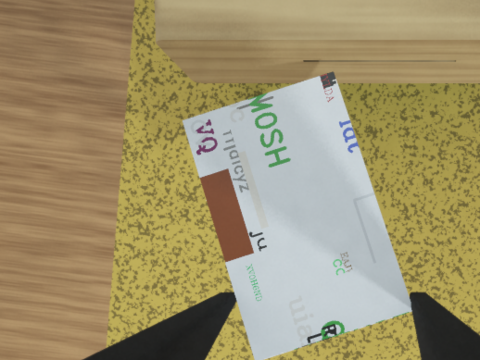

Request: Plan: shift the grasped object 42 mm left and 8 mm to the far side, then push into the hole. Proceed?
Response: Not yet. That move goes the wrong way. Tilt the grasped object's back end 17 degrees left and 12 degrees to the far side, pivoting on its leading end. Move the grasped object 42 mm right and 8 mm to the far side. Then push it straight in.
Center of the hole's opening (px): (379, 61)
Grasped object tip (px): (258, 96)
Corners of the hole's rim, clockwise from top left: (304, 60), (455, 60), (454, 62), (305, 62)
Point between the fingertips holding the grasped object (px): (323, 296)
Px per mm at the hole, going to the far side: 1.1
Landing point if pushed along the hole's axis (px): (257, 48)
